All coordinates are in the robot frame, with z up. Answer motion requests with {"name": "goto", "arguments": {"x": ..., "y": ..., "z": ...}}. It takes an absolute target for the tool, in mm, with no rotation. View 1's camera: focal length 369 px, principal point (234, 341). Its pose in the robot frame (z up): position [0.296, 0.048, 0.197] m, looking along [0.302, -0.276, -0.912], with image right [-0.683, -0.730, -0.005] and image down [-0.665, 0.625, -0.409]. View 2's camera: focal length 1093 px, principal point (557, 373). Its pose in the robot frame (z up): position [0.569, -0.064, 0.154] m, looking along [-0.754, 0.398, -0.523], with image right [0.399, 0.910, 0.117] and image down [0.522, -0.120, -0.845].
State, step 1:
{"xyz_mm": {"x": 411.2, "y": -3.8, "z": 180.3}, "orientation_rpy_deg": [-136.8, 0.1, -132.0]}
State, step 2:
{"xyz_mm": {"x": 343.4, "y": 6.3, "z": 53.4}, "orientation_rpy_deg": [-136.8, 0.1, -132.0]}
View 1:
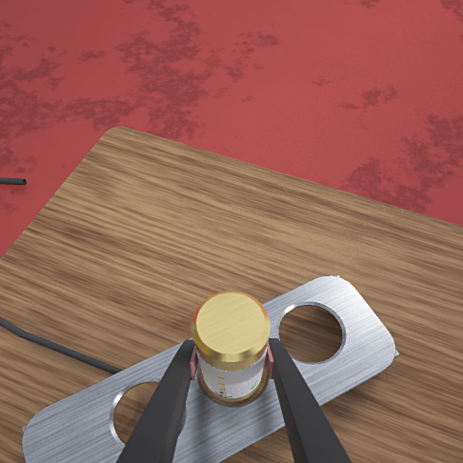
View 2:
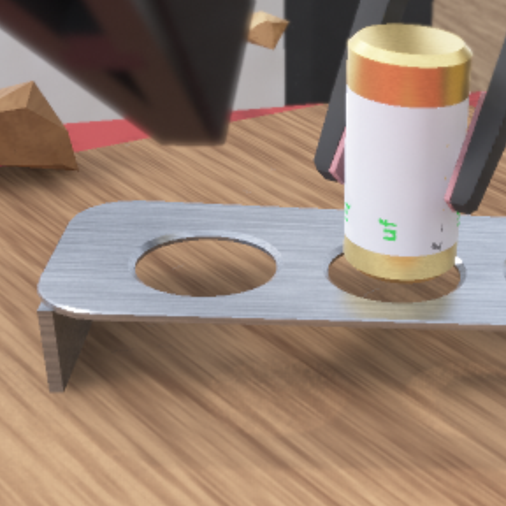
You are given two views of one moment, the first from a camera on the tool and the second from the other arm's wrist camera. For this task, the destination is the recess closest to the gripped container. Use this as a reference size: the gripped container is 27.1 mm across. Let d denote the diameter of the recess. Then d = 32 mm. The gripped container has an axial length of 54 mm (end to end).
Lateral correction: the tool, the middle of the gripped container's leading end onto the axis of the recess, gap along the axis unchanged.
{"name": "goto", "arguments": {"x": 344.7, "y": 4.6, "z": 53.4}}
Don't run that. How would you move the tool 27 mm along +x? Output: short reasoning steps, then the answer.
Now at {"x": 343.4, "y": 6.3, "z": 53.4}
Move by {"x": 27.0, "y": 0.0, "z": 0.0}
x: 343.4 + 27.0 = 370.4
y: 6.3 + 0.0 = 6.3
z: 53.4 + 0.0 = 53.4
Final answer: {"name": "goto", "arguments": {"x": 370.4, "y": 6.3, "z": 53.4}}
